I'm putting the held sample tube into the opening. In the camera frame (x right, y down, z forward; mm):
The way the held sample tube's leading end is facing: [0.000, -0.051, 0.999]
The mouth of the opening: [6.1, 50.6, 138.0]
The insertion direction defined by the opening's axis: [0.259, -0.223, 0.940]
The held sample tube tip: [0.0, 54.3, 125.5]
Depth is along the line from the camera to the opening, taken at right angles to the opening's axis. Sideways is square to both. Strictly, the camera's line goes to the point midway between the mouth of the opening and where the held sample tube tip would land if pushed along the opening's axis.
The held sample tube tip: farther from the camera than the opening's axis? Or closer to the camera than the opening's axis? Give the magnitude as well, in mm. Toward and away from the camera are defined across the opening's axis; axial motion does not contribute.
Farther, 1.4 mm
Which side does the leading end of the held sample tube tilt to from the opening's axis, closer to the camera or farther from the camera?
Farther
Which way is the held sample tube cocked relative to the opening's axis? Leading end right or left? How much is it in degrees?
Left, 11°
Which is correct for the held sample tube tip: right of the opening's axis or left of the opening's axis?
Left
